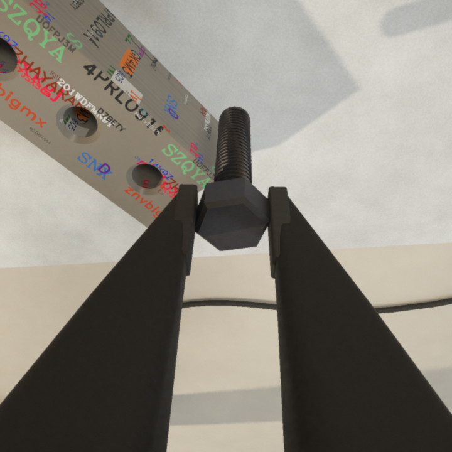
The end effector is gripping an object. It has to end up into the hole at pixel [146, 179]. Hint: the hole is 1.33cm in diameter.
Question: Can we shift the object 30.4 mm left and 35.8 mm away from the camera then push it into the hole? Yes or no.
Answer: Yes. It's already straight, so go ahead.
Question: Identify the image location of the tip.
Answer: (234, 120)
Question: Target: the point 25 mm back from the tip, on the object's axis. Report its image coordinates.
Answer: (233, 157)
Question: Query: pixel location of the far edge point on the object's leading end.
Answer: (231, 133)
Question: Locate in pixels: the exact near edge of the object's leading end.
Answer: (238, 106)
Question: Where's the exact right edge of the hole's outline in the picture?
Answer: (162, 182)
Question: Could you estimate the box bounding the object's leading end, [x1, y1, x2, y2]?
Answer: [219, 106, 250, 133]
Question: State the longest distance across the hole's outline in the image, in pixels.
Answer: 32
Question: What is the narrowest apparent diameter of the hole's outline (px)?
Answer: 24
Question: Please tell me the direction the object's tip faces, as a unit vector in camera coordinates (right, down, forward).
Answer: [0.03, -0.68, 0.73]
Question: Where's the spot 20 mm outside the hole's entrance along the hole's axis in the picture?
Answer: (137, 210)
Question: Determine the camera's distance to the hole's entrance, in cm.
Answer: 17.9 cm
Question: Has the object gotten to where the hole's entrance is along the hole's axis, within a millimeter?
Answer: Yes
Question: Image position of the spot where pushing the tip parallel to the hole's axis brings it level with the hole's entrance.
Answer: (234, 120)
